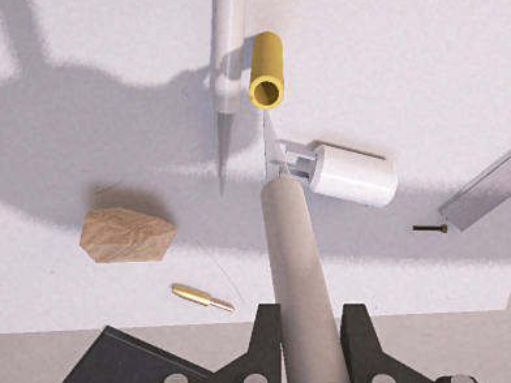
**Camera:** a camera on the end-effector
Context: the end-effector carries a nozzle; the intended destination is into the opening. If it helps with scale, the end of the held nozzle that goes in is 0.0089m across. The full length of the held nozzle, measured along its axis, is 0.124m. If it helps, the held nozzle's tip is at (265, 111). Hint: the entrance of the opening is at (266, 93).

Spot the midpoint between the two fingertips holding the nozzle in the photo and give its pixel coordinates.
(310, 320)
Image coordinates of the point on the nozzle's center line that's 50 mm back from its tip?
(280, 191)
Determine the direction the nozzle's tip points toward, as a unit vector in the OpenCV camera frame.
[-0.12, -0.69, 0.71]
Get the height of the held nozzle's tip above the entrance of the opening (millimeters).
17 mm
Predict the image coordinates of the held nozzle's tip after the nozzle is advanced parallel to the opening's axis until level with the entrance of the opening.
(265, 93)
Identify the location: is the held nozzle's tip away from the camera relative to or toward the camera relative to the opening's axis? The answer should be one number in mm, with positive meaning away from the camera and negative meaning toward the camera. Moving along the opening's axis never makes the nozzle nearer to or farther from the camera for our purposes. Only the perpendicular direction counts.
0
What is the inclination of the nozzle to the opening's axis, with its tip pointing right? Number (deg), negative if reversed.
-6
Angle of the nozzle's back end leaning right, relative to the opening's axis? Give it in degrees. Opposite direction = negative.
6
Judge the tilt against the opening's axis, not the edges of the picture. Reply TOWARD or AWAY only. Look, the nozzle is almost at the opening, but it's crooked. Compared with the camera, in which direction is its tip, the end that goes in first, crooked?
TOWARD
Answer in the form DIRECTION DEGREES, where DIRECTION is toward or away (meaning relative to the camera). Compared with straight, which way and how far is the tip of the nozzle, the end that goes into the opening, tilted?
toward 4
